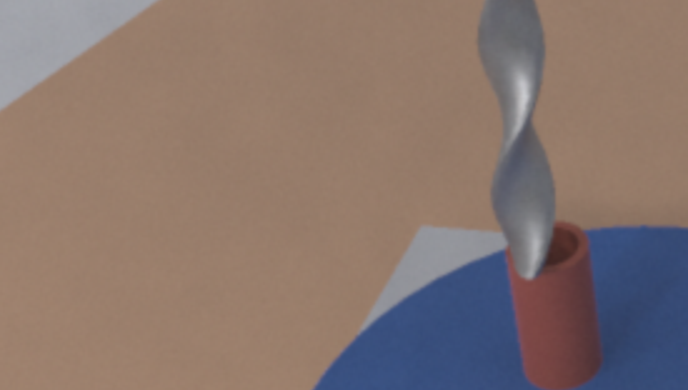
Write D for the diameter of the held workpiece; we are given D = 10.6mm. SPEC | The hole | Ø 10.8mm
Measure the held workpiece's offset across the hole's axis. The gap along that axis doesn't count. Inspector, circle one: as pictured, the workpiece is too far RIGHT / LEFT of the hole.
Left
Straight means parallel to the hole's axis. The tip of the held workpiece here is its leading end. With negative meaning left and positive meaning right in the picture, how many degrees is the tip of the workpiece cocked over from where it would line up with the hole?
-3°
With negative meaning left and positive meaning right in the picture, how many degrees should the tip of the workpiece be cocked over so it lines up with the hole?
3°
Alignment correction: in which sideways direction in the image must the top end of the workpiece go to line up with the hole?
Left
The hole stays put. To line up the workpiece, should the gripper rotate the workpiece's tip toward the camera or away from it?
Rotate the tip 12° away from the camera.
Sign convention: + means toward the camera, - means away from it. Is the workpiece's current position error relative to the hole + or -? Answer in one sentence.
The error is +.
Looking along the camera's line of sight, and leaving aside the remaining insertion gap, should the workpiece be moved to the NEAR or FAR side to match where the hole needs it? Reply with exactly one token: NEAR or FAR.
FAR
